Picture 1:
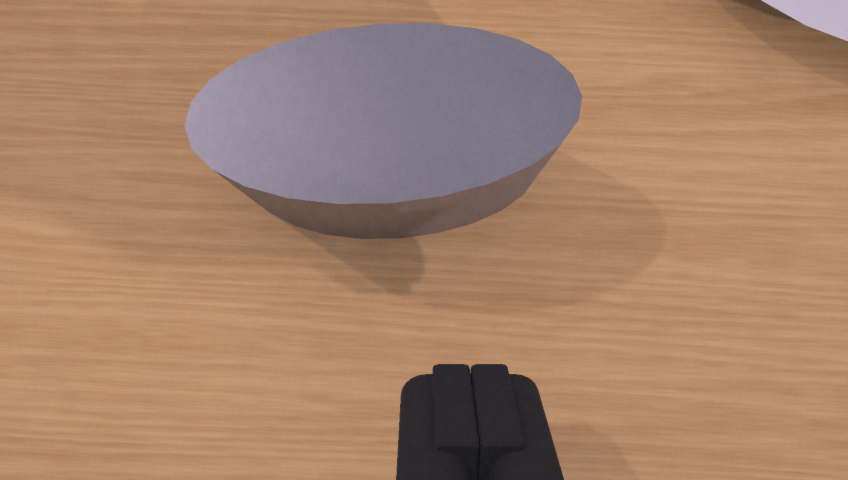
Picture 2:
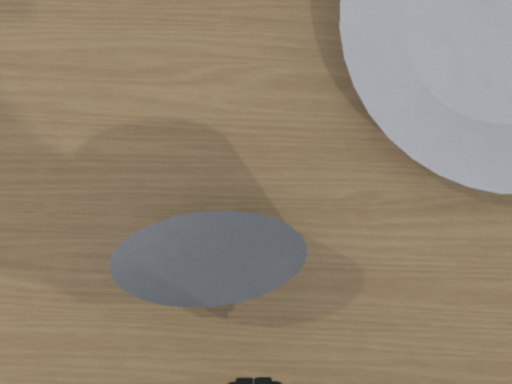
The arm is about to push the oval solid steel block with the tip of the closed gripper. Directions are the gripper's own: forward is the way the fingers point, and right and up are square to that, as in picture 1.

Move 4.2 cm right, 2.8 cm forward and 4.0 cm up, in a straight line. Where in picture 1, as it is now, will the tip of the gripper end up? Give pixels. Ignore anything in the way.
(644, 177)

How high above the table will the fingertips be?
3.0 cm

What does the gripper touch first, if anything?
Nothing
